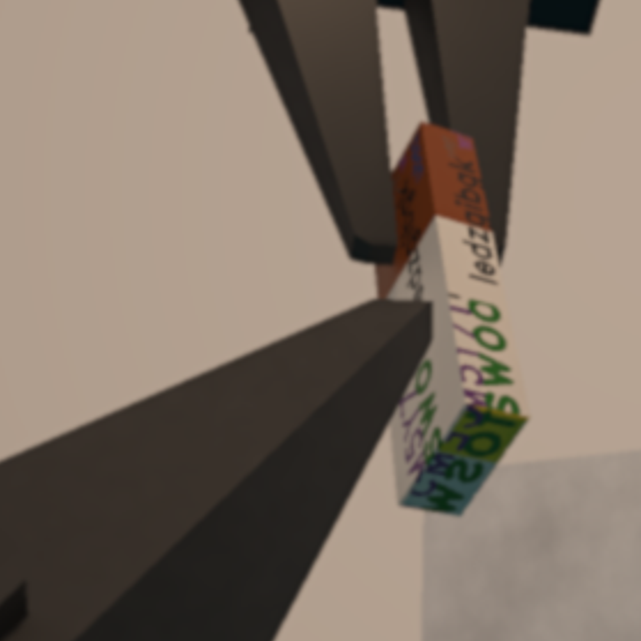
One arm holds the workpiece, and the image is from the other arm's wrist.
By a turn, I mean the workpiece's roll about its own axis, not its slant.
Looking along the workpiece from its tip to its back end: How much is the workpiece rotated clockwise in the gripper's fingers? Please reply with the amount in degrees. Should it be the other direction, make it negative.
+15
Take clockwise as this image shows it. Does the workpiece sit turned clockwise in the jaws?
yes
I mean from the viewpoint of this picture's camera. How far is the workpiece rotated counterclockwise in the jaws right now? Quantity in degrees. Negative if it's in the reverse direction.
-15
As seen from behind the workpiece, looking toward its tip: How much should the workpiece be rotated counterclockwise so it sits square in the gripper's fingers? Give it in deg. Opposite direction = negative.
-15
